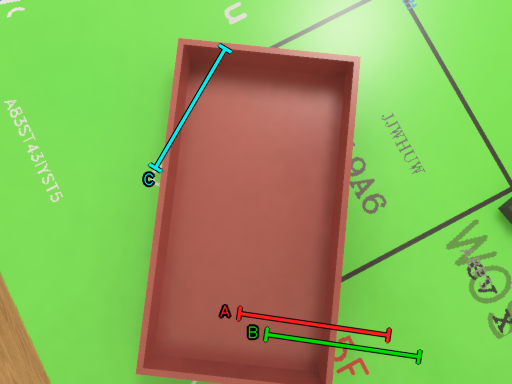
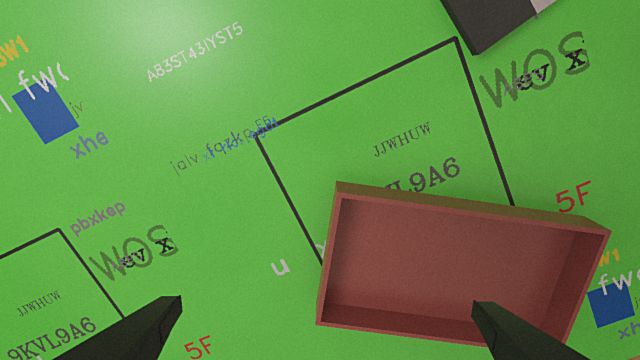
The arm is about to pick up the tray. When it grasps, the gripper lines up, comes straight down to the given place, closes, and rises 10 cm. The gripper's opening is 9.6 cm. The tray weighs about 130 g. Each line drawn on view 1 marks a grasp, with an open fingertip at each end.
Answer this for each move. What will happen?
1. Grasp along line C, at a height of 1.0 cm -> It slips out as the fingers close.
